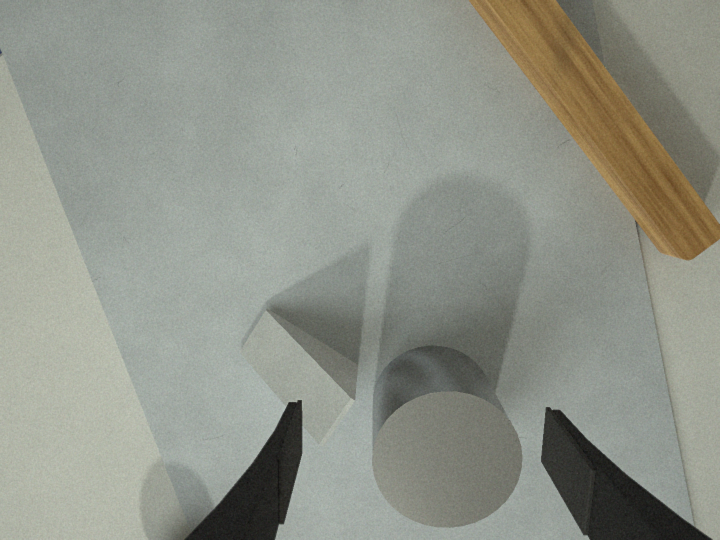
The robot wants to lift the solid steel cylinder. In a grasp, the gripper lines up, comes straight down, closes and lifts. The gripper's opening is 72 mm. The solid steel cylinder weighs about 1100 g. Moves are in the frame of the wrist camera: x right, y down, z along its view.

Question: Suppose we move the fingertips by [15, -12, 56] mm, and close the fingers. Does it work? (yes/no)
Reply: no
